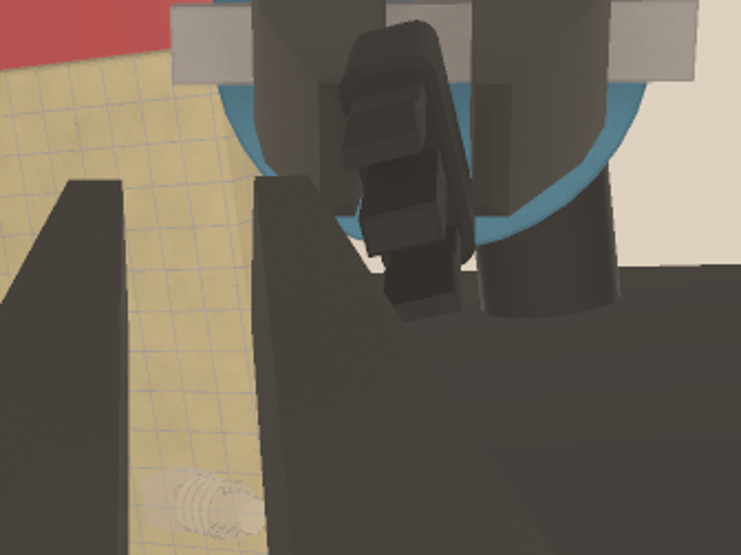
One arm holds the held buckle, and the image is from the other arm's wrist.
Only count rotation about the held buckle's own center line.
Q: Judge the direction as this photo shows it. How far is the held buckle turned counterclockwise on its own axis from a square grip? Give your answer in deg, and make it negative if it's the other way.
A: +14

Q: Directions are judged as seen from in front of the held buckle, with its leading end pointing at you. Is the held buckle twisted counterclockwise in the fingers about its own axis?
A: yes

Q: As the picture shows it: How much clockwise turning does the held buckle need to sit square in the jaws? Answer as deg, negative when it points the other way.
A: +14
